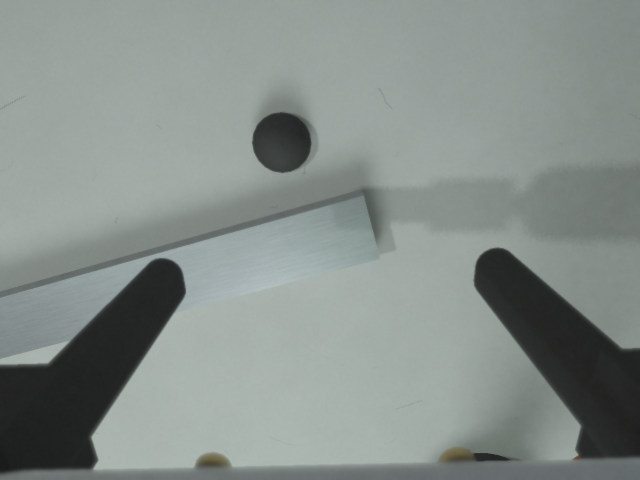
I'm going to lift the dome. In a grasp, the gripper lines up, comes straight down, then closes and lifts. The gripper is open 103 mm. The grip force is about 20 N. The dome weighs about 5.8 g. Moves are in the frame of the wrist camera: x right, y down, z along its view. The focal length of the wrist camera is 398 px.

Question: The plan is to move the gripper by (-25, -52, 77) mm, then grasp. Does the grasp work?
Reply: No.

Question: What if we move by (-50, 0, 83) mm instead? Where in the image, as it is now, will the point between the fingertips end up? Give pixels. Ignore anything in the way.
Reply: (237, 262)
